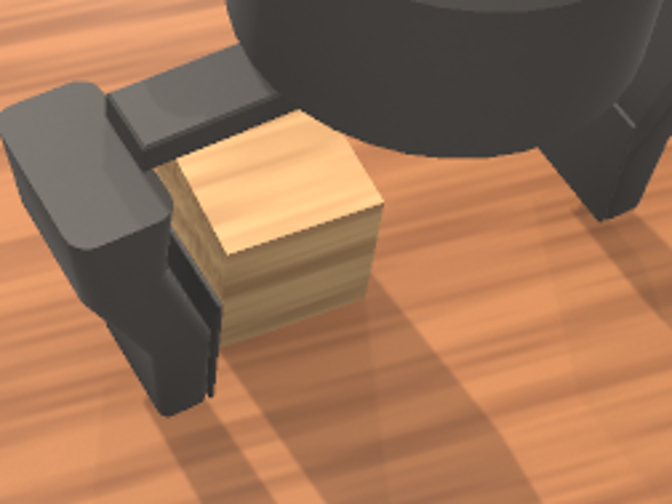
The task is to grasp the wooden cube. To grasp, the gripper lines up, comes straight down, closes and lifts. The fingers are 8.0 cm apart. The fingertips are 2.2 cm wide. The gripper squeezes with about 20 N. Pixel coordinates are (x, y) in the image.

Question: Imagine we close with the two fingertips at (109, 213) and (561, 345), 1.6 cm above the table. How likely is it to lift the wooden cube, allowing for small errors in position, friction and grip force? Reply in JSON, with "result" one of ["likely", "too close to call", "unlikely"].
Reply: {"result": "too close to call"}
